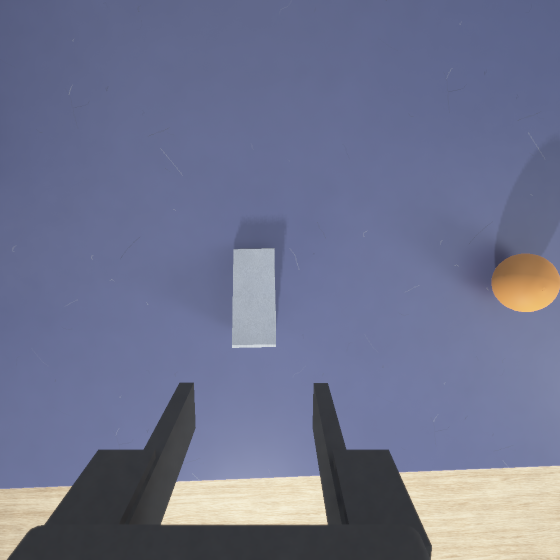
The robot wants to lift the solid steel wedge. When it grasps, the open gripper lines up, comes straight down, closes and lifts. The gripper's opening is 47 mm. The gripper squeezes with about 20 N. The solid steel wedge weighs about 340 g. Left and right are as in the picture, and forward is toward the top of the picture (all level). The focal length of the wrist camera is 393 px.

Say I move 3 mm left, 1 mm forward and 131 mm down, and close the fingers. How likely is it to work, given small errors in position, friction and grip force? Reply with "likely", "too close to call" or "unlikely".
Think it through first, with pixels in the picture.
Open fingertips: [228, 311] and [293, 311]
Their height above the table: 26 mm
Way in: clear.
The fingers overlap it by 6 mm from their tips.
Width at the pads: 31 mm
Once gripped, the pads press on it head-on.
Weight: about 340 g
Center of mass: [254, 305], 5 mm horizontally from the middle of where it's gripped
The pads can hold that.
Answer: likely

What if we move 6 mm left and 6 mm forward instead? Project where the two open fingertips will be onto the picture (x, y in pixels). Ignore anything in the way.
[180, 388] and [298, 389]

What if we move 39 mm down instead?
[211, 364] and [305, 364]

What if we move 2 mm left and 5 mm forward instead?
[190, 393] and [308, 393]

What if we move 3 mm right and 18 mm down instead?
[210, 382] and [315, 382]
